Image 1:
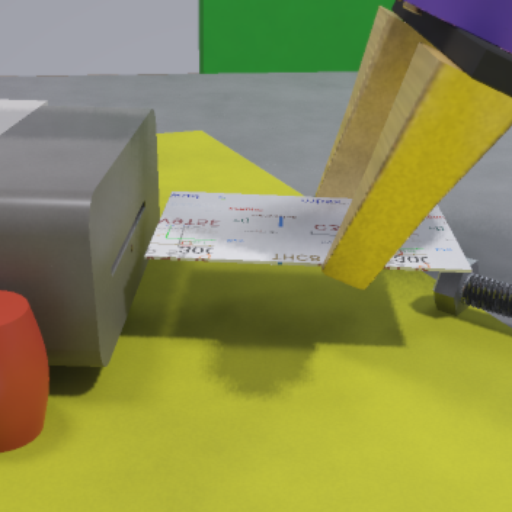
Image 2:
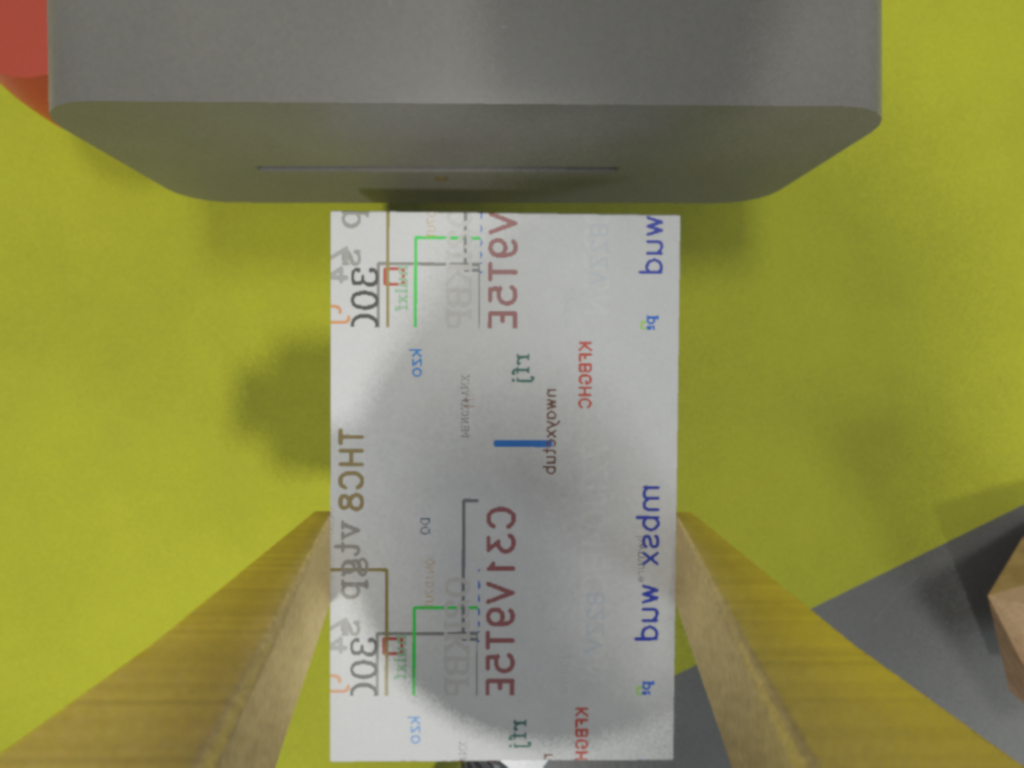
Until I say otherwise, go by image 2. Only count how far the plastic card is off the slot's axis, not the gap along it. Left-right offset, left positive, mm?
-10 mm
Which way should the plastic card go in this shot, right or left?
It should go left.
